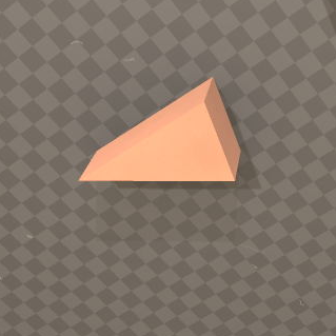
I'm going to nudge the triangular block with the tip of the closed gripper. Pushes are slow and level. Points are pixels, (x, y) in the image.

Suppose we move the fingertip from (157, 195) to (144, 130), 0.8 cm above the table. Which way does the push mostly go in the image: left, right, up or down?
up

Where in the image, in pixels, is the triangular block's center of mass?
(177, 140)

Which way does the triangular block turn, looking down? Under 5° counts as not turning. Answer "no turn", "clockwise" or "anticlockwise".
clockwise
